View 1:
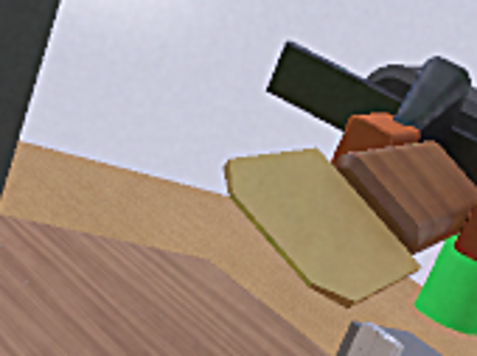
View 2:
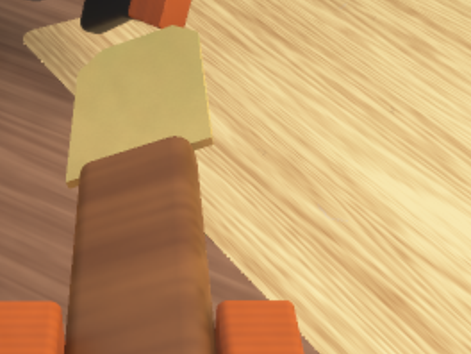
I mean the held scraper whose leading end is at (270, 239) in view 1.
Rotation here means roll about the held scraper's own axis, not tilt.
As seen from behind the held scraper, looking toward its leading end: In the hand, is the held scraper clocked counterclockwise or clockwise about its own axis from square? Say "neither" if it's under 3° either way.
Counterclockwise
